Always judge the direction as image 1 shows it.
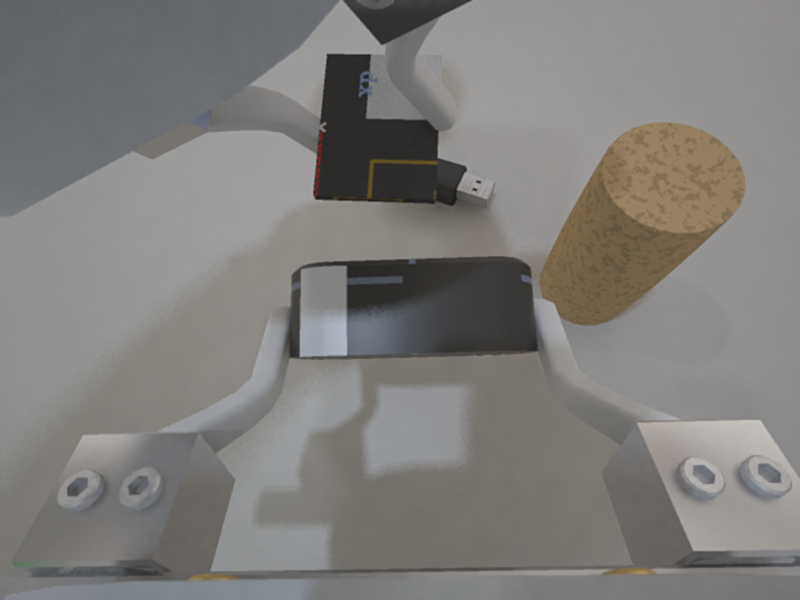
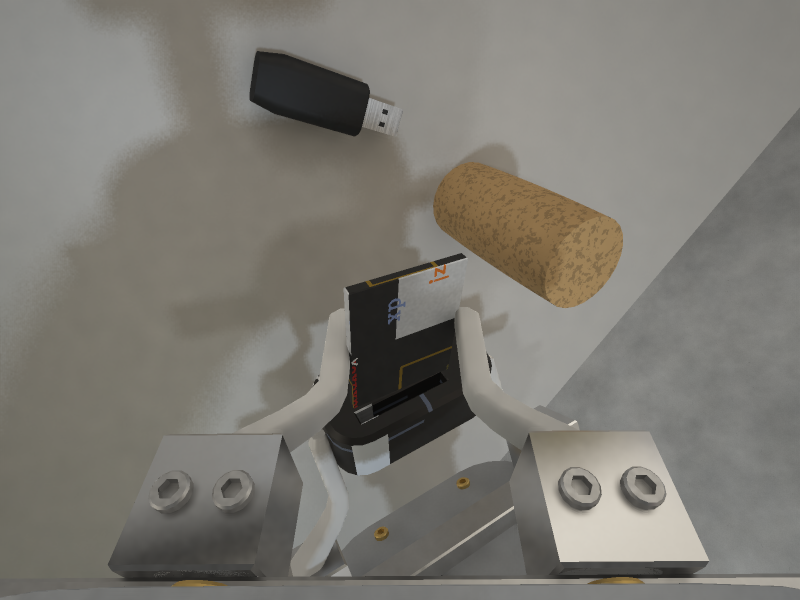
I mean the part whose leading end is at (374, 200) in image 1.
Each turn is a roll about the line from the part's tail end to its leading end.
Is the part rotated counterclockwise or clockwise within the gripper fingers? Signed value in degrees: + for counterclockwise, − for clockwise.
-29
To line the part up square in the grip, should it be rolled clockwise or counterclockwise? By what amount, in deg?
counterclockwise, 29°
